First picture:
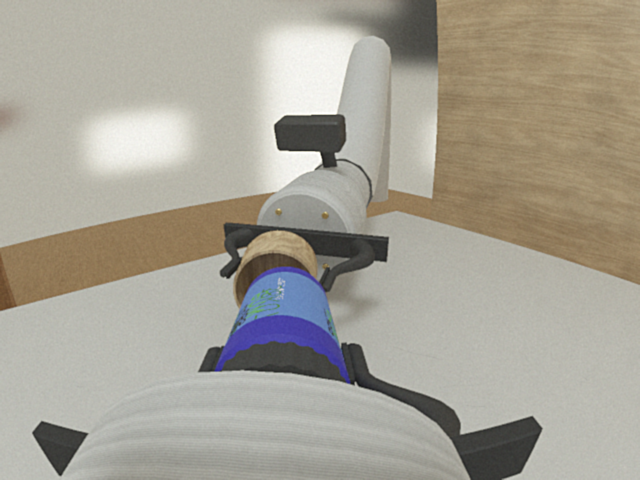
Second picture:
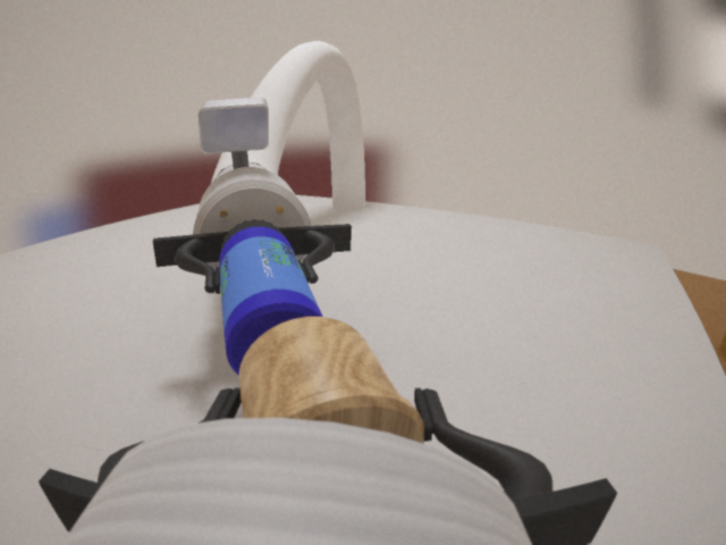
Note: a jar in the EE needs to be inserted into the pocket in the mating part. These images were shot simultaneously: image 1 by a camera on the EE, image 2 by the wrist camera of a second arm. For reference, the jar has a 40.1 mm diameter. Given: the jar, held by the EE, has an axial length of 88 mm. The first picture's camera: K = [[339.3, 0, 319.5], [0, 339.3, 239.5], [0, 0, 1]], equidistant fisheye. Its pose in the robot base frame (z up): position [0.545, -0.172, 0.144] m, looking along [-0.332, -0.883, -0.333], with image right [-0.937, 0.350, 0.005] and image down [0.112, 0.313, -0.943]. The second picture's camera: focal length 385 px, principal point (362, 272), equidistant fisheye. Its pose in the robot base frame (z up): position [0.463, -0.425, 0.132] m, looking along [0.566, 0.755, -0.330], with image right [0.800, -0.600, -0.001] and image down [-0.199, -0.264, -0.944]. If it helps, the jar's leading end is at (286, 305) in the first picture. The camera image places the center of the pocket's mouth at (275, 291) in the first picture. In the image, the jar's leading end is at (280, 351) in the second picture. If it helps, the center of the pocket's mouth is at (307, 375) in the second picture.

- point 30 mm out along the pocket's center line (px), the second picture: (291, 328)
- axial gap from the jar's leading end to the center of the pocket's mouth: 1.69 cm
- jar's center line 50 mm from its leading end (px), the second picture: (262, 284)
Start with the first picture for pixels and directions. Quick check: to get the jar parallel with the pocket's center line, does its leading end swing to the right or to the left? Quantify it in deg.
0°
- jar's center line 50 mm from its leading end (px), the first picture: (283, 355)
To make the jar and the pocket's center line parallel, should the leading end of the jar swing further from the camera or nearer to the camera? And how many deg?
nearer, 4°
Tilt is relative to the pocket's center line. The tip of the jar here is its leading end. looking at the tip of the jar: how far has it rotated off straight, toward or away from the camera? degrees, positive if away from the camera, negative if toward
+4°
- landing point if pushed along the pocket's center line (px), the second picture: (288, 380)
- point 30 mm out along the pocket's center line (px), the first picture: (270, 316)
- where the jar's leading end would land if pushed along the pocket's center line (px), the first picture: (287, 292)
